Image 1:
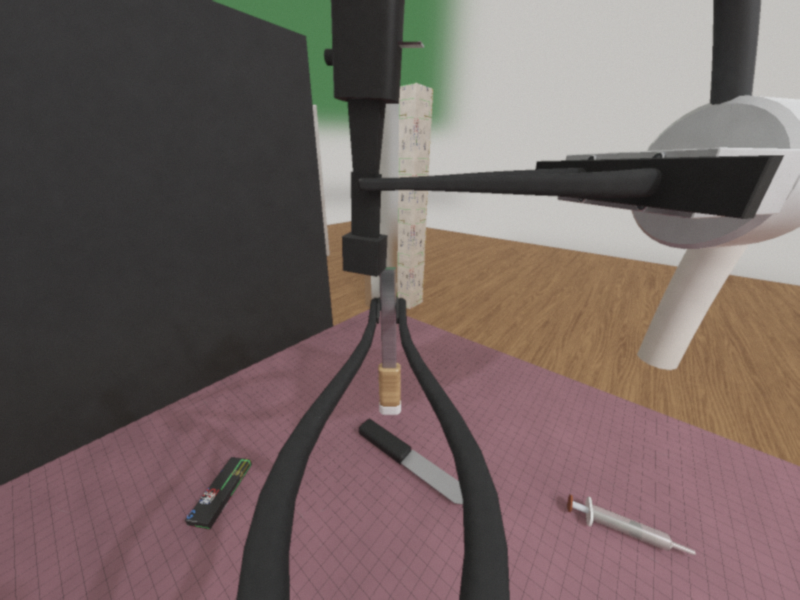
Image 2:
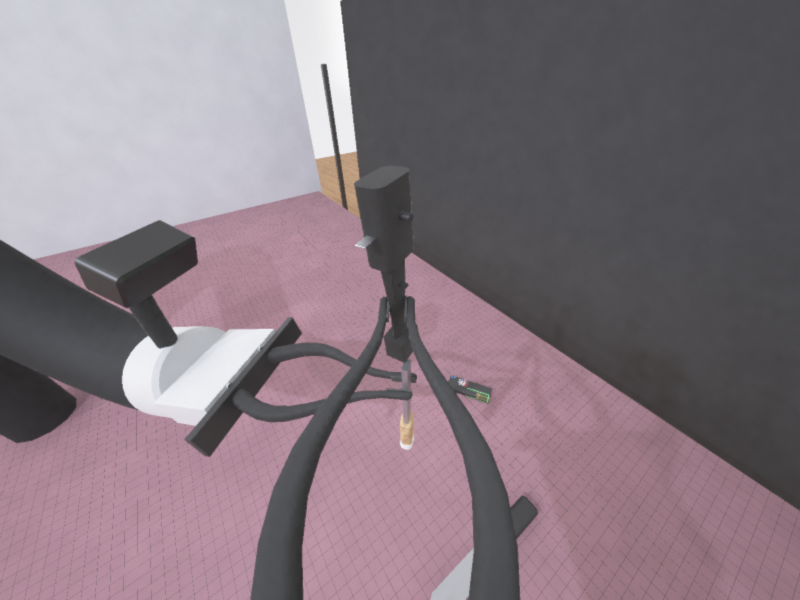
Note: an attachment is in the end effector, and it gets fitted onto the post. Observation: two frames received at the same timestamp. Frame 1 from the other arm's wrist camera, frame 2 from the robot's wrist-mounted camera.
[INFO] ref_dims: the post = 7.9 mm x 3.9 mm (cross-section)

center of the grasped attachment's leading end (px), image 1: (364, 269)
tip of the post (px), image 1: (387, 268)
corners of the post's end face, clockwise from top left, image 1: (379, 266), (396, 266), (396, 269), (378, 269)
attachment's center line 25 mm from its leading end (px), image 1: (365, 212)
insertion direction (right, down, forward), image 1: [0.00, 0.91, 0.42]
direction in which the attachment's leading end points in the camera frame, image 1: [-0.06, 0.89, 0.45]
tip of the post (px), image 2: (406, 364)
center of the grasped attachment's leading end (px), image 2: (402, 348)
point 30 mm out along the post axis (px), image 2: (405, 325)
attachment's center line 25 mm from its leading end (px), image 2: (399, 318)
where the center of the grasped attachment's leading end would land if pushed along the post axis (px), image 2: (402, 349)
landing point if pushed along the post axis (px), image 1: (365, 271)

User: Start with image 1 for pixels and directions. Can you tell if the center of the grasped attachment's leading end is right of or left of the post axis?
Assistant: left

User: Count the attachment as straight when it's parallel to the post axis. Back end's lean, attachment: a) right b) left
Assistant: a

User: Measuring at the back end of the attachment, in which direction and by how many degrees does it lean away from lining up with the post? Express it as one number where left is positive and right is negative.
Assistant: -3°

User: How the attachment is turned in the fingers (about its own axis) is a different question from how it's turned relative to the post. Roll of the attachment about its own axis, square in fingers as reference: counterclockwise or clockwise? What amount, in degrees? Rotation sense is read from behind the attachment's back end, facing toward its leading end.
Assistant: 31° clockwise

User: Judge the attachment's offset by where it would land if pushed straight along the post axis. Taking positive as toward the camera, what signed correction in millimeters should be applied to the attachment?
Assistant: -3.7 mm

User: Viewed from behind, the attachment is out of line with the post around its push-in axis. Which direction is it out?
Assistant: Clockwise

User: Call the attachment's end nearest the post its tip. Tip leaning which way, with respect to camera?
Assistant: Away from the camera.

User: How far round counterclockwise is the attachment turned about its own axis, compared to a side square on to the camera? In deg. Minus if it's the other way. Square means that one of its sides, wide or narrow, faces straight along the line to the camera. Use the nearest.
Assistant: -22
